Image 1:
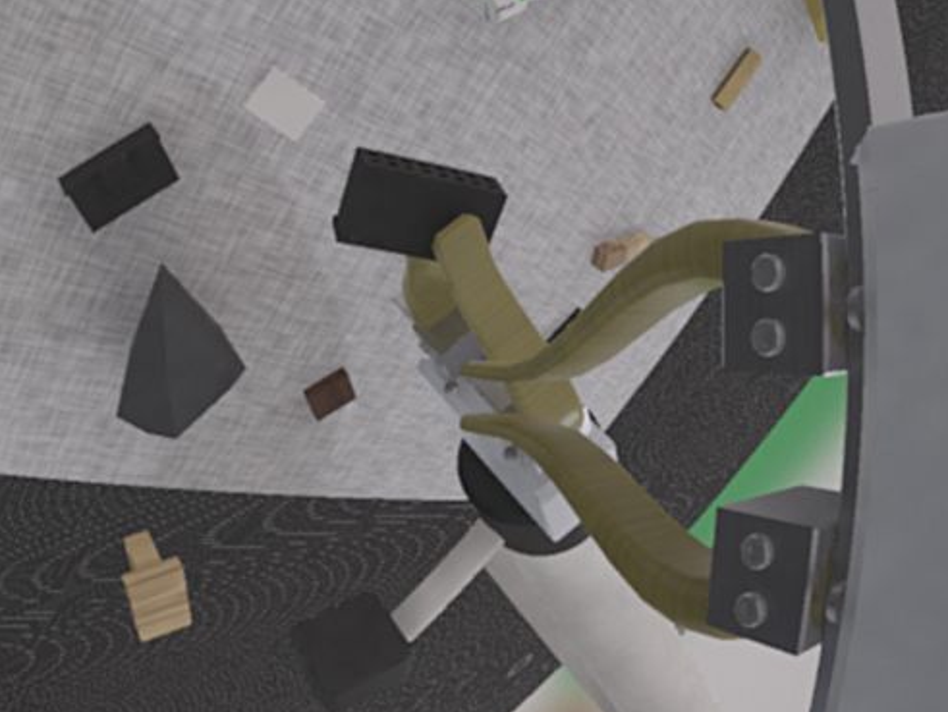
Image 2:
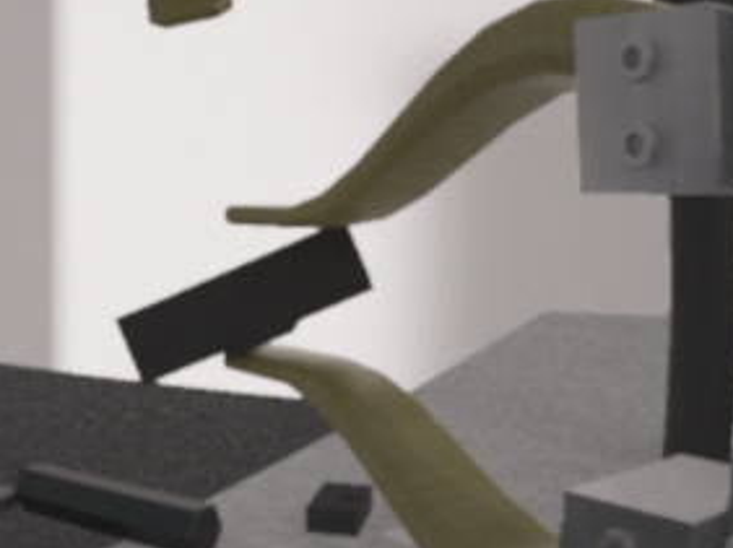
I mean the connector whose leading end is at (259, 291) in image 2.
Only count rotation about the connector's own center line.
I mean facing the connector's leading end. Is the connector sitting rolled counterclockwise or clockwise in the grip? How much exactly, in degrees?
Clockwise, 24°

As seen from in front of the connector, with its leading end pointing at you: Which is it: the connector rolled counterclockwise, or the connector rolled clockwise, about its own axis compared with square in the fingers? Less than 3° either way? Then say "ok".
Clockwise

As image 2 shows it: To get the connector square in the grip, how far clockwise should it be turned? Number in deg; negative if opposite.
24
